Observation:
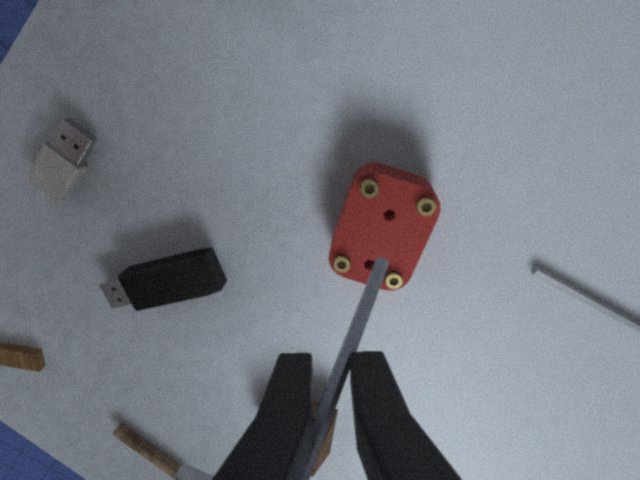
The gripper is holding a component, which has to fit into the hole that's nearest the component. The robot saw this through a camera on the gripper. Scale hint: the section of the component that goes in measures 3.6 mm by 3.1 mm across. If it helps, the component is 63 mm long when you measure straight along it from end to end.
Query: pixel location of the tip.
(382, 260)
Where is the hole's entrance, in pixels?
(389, 215)
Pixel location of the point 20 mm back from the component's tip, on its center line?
(358, 323)
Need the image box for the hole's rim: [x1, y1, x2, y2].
[383, 209, 395, 221]
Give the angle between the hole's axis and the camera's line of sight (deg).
20
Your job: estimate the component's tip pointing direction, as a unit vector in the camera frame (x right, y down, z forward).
[0.37, -0.69, 0.62]
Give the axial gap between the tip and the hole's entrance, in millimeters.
33.7
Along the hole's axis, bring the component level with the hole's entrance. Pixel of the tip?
(379, 215)
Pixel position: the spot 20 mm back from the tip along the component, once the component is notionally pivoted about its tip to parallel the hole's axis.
(386, 302)
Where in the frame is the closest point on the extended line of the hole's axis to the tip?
(396, 260)
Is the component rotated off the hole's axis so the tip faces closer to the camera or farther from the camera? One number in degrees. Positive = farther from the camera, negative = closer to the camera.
-20
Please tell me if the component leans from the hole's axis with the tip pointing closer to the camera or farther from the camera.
Closer
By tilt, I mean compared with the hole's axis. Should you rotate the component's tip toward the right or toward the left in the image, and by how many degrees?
Toward the left, 20°
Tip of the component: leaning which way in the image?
Right
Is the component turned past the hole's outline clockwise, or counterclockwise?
counterclockwise
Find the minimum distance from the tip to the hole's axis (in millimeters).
3.5
